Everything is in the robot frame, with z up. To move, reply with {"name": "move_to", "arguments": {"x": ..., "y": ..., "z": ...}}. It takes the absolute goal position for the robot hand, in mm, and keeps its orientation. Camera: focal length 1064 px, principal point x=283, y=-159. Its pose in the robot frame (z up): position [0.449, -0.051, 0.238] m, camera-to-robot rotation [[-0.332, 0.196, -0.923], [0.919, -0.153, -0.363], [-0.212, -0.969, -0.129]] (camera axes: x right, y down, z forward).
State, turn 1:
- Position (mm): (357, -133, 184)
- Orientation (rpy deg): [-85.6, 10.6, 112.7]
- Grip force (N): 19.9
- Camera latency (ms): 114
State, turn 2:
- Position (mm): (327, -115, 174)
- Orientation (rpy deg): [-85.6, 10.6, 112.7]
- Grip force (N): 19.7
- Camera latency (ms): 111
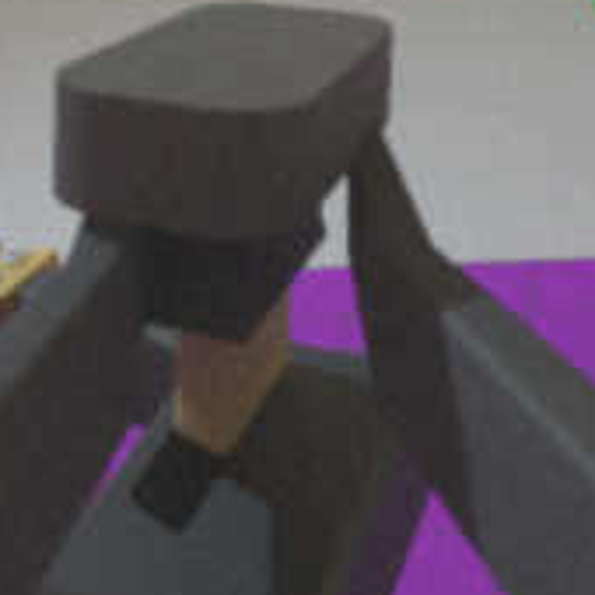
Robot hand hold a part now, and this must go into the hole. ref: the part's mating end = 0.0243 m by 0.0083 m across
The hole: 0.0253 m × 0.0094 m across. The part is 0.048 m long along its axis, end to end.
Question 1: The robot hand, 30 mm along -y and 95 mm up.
{"name": "move_to", "arguments": {"x": 327, "y": -145, "z": 269}}
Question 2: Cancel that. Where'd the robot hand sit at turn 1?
(357, -133, 184)
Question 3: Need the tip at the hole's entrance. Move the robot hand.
{"name": "move_to", "arguments": {"x": 334, "y": -117, "z": 172}}
